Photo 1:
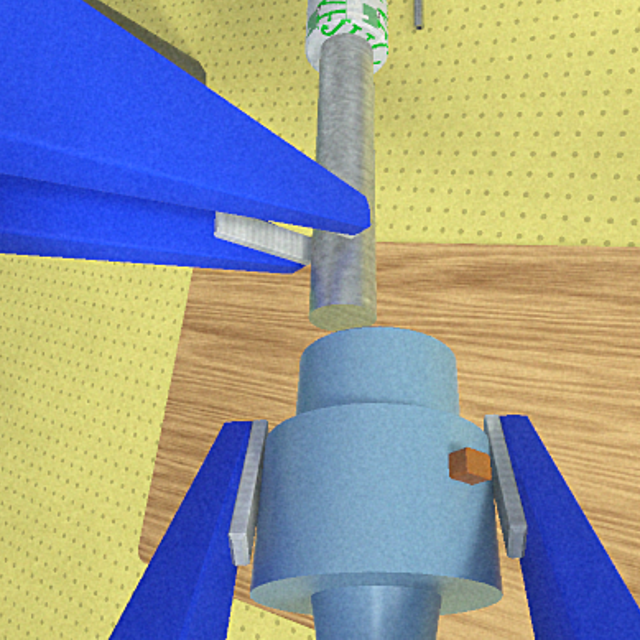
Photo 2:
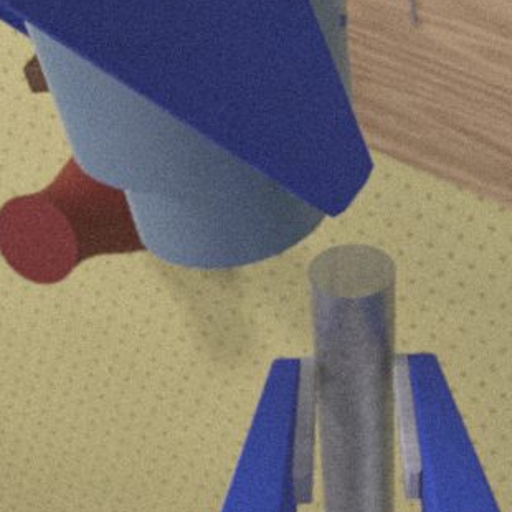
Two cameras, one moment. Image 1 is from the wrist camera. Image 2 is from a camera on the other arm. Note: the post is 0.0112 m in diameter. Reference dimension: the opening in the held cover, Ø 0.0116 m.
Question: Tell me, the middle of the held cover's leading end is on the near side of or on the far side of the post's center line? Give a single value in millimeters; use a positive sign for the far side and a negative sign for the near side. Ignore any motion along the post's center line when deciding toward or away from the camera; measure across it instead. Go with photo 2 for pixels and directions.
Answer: -3

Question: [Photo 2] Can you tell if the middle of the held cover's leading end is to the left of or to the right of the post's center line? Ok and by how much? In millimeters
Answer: 13 mm left

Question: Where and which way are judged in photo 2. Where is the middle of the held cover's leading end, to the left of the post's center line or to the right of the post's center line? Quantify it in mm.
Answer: 13 mm left

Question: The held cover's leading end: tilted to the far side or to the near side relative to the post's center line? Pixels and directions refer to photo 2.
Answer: far side

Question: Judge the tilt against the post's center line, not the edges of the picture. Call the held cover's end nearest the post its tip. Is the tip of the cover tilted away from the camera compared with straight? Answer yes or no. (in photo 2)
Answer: yes

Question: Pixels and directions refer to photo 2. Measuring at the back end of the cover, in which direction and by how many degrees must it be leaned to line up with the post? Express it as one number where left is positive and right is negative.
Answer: -4.3°

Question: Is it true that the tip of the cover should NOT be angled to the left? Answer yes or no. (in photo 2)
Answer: no
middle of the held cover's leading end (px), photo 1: (378,363)
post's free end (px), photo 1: (342,318)
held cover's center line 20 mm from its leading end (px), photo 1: (377,511)
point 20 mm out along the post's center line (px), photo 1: (340,441)
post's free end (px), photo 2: (351,269)
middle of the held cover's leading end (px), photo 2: (236,205)
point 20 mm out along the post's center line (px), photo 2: (347,126)
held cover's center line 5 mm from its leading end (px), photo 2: (228,168)
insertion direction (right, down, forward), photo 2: [0.02, 0.88, 0.47]
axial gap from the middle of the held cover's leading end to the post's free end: 12 mm
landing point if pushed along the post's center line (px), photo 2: (247,291)
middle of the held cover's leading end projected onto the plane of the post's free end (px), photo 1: (377,285)

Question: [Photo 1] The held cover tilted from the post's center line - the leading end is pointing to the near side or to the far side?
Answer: far side

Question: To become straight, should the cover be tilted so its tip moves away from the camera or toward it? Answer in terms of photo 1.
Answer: It should be tilted so its tip moves toward the camera.
